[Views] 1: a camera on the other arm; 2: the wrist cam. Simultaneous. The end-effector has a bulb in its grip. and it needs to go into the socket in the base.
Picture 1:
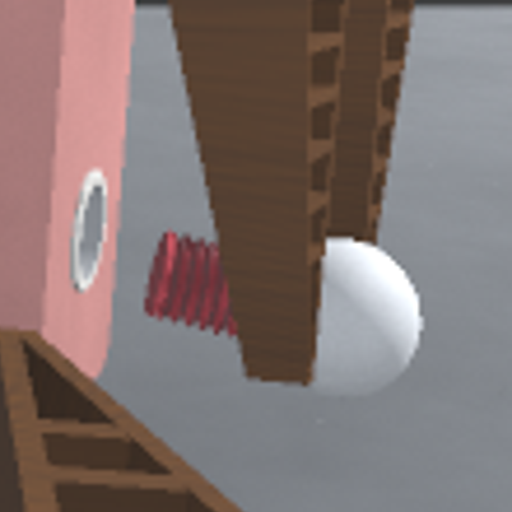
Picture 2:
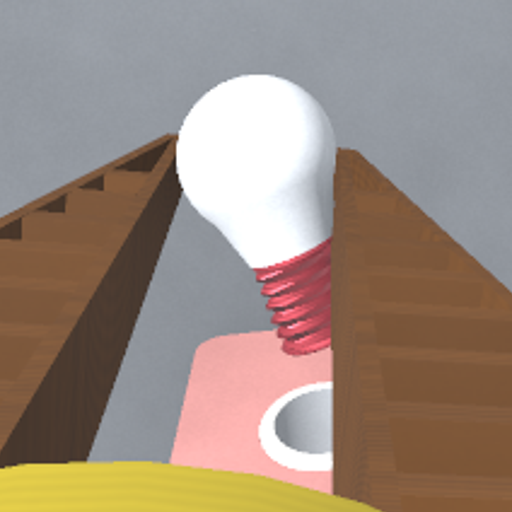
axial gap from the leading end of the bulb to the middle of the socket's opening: 13.1 mm
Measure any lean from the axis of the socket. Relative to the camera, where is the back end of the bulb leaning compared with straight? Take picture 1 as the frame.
Away from the camera
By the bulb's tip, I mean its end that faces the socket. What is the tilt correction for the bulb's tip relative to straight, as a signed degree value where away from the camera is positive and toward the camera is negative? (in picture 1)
+20°
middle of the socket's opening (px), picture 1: x=92, y=231
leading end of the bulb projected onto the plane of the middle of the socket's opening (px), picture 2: x=329, y=398
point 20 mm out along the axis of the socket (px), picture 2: x=317, y=315
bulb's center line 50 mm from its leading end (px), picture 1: x=412, y=336
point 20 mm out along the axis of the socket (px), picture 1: x=196, y=246
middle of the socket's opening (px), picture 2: x=323, y=419
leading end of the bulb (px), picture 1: x=156, y=272
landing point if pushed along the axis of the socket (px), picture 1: x=88, y=263
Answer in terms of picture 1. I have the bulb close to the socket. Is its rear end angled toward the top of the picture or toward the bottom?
Bottom
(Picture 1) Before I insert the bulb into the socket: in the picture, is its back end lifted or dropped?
Dropped
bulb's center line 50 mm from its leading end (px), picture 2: x=230, y=82
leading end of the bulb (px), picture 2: x=325, y=333
